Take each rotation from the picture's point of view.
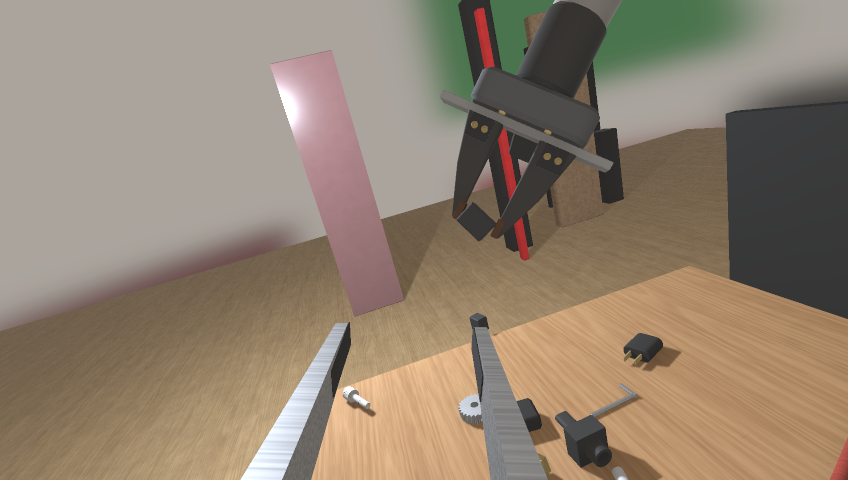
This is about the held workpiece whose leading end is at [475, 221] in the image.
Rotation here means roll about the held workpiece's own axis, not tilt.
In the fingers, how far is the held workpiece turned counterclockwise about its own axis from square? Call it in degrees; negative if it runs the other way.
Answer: -17.5

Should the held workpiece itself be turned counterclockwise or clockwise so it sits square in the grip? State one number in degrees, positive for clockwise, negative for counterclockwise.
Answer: -17.5
